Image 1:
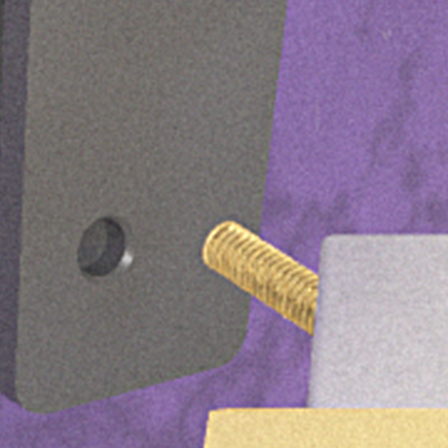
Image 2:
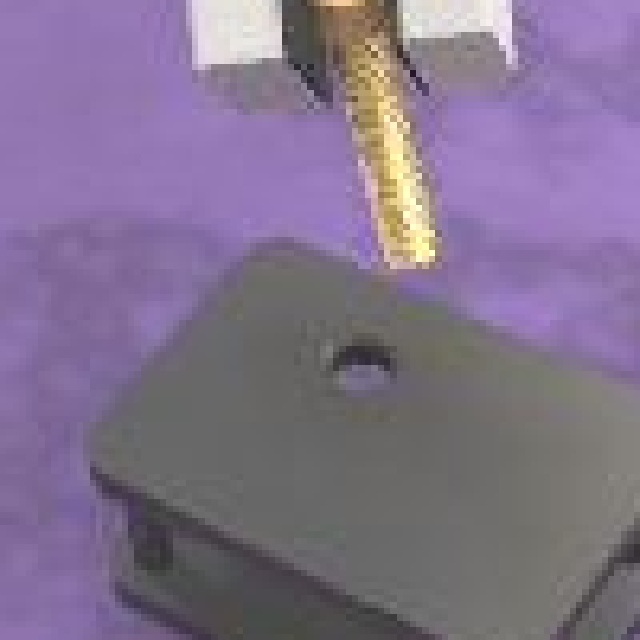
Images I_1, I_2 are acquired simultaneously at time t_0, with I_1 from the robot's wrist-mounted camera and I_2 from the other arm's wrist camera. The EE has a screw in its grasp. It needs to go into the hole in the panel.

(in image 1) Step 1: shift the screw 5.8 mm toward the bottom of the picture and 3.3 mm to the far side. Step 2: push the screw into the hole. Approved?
Not yet. Tilt the screw's tail end 10.0° toward the top of the picture and 4.2° to the near side, pivoting on its tip. Then make that move, and guide it straight in.
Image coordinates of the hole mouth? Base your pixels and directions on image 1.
[106, 250]
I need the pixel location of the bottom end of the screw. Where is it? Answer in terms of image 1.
[221, 243]
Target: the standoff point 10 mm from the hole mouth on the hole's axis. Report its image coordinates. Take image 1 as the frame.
[161, 272]
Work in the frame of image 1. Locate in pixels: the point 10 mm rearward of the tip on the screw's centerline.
[282, 284]
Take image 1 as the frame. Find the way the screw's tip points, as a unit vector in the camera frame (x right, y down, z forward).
[-0.76, -0.50, 0.40]
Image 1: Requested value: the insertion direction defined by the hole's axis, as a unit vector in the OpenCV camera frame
[-0.81, -0.33, 0.48]
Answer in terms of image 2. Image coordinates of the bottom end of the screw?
[410, 253]
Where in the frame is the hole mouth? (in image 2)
[360, 362]
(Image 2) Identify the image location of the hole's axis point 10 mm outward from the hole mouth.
[356, 301]
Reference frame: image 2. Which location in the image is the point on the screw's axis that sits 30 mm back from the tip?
[354, 16]
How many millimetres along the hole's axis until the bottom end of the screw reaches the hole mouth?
20.1 mm
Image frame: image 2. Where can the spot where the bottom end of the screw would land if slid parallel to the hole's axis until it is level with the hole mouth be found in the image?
[413, 379]
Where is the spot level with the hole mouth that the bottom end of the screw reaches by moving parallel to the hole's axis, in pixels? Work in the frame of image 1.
[104, 199]
